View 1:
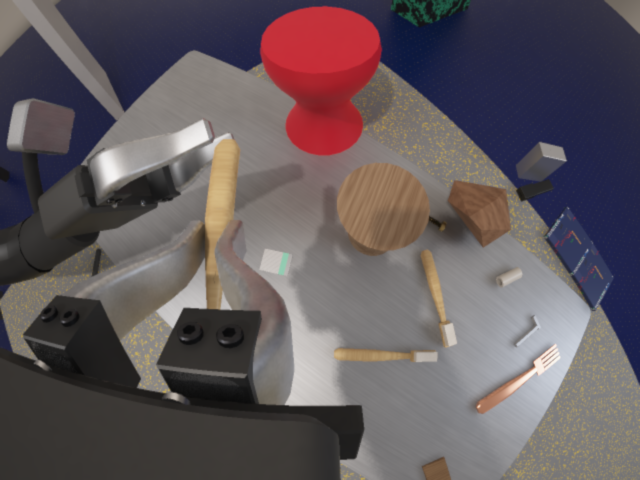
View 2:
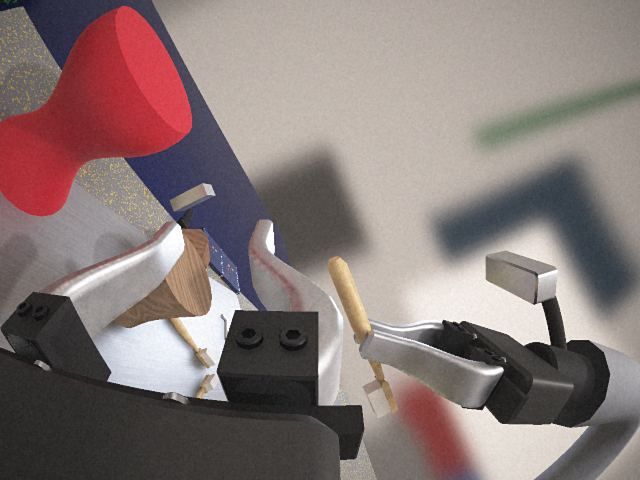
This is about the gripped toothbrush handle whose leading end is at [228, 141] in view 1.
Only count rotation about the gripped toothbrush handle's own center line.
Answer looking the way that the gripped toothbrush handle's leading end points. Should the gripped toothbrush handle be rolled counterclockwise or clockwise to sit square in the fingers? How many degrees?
Counterclockwise, 8.2°
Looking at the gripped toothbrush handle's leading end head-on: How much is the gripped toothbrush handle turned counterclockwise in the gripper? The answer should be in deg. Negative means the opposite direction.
8.2
